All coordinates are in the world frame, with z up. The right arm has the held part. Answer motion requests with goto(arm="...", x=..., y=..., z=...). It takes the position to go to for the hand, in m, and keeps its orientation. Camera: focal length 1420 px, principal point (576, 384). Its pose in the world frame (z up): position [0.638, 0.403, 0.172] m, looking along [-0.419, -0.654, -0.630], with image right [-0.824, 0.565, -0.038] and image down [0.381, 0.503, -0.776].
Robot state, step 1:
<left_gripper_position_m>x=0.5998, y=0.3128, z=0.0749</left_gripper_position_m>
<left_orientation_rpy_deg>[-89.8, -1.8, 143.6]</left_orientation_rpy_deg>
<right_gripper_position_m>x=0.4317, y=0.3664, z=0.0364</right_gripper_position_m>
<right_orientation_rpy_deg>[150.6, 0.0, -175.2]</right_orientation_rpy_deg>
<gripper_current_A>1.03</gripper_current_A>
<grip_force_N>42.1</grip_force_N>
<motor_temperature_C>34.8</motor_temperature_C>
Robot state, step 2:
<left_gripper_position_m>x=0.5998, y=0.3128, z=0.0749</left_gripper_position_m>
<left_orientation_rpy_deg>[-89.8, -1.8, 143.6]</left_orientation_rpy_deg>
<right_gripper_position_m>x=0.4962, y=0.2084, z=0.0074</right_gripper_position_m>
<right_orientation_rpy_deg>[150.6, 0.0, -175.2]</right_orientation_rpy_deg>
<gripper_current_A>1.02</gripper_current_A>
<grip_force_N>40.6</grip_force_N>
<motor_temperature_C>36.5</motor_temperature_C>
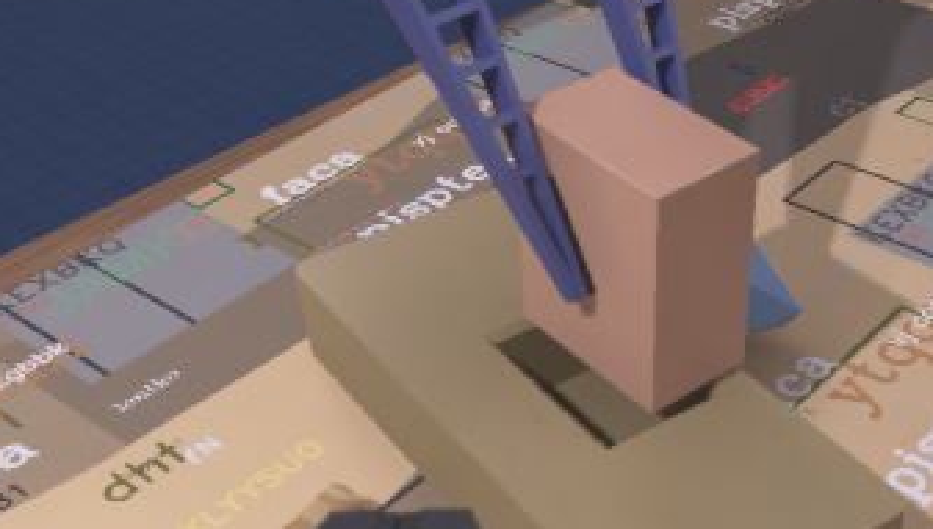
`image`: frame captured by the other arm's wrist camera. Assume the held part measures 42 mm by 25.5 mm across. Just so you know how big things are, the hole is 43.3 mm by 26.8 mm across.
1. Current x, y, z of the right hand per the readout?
x=0.4962, y=0.2084, z=0.0074
